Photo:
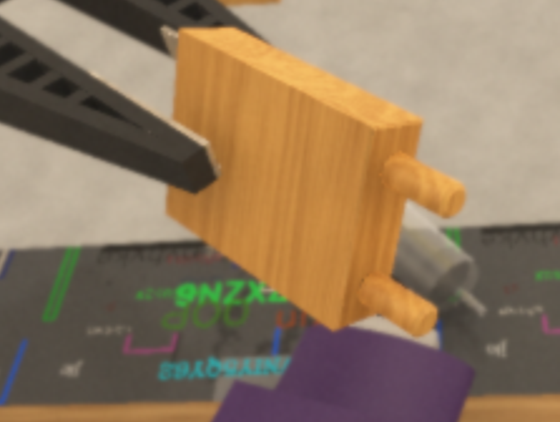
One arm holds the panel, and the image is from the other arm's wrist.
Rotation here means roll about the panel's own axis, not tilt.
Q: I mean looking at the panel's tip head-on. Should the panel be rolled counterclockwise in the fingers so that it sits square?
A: yes
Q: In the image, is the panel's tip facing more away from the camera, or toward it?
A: toward
